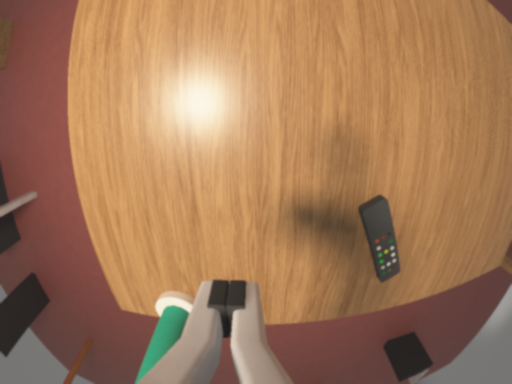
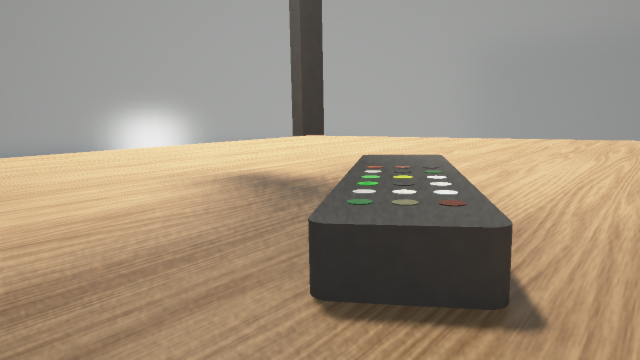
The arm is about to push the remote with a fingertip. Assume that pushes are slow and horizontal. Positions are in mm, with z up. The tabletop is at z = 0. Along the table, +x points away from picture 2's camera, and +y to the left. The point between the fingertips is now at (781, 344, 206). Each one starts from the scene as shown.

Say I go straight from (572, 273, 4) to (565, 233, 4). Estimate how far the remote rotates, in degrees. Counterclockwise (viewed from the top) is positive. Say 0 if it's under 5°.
-23

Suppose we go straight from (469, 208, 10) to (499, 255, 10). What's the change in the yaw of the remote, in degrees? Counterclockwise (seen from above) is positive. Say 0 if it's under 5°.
-22

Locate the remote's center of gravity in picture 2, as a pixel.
(402, 195)

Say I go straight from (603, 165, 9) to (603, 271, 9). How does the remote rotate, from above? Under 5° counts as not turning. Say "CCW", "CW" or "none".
CCW

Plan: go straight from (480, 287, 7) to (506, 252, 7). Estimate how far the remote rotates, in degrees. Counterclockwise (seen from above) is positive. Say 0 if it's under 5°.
13

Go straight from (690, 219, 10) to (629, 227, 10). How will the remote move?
It slides along with almost no turn.

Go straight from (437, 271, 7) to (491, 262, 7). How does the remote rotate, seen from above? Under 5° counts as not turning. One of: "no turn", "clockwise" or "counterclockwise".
no turn
